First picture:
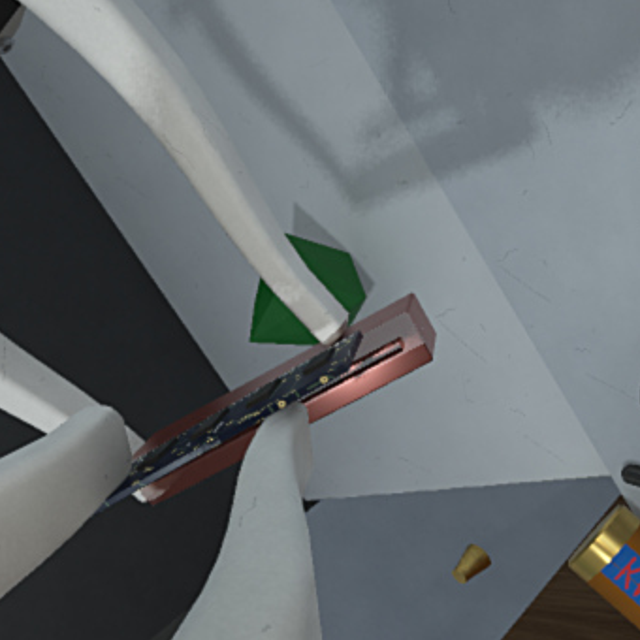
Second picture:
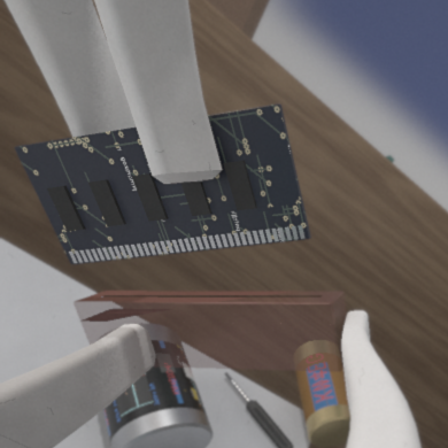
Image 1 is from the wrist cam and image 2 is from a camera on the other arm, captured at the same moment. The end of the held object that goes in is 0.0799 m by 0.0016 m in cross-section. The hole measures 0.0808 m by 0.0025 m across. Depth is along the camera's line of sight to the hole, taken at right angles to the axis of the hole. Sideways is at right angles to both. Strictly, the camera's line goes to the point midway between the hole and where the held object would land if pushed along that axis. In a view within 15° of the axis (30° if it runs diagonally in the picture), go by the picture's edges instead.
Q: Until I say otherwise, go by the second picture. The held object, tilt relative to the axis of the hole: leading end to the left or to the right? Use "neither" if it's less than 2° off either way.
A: Right

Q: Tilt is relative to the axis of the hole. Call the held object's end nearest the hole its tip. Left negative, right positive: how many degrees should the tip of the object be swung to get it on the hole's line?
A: -5°

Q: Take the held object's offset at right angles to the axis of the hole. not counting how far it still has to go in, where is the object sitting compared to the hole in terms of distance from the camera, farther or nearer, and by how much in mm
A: nearer, 9.3 mm

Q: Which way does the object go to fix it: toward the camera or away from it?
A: Away from the camera, 9.3 mm.

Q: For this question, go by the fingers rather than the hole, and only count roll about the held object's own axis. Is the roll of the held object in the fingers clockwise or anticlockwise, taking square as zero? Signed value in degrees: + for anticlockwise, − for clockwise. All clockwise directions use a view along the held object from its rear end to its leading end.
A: 28

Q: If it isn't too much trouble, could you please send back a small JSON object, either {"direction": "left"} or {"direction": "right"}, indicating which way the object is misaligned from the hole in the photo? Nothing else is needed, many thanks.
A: {"direction": "left"}

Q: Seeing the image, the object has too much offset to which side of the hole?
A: The left
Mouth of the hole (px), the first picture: (270, 416)
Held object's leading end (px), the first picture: (219, 414)
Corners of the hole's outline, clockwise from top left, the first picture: (150, 474), (395, 344), (400, 352), (156, 481)
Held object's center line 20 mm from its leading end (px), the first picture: (193, 442)
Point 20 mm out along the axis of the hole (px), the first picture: (248, 446)
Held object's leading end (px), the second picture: (185, 252)
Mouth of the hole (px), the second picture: (208, 296)
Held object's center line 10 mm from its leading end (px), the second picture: (173, 218)
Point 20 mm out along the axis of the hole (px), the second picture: (193, 236)
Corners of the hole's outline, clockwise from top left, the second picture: (102, 297), (108, 295), (320, 295), (317, 297)
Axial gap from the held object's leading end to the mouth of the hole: 16.6 mm
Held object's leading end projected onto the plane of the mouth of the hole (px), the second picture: (199, 304)
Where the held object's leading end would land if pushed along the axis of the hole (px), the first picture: (240, 391)

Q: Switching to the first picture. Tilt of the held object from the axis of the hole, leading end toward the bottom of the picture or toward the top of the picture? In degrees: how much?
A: Down, 4°

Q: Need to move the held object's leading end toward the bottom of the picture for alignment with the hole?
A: Yes

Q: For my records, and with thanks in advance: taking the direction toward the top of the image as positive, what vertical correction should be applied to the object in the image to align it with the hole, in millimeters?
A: -7.0 mm

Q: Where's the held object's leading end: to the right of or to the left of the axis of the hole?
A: Left

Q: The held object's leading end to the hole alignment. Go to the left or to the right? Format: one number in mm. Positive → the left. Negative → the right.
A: -6.9
